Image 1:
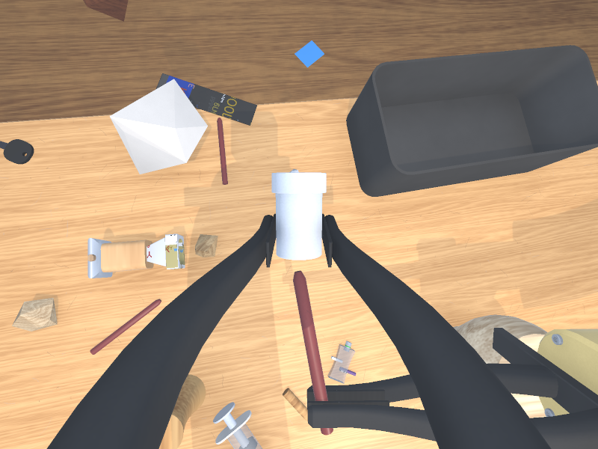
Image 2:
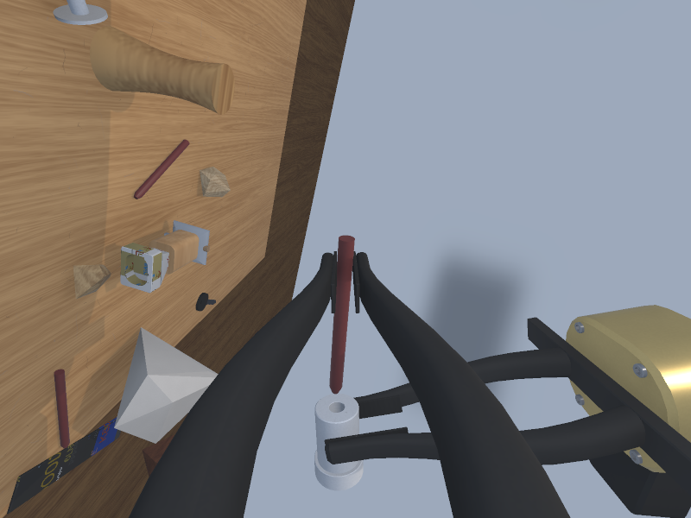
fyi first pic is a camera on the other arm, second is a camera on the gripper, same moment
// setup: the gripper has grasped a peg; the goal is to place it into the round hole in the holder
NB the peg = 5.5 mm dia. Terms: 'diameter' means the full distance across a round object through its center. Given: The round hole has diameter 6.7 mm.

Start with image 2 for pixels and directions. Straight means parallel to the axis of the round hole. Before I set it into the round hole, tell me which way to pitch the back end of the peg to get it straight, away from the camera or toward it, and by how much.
Away from the camera by 11°
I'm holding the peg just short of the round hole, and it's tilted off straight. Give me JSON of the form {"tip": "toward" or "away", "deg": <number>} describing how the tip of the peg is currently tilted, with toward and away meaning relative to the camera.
{"tip": "away", "deg": 11}
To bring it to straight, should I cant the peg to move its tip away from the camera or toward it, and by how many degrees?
Tip toward the camera, 11°
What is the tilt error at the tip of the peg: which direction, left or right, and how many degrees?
Left, 5°
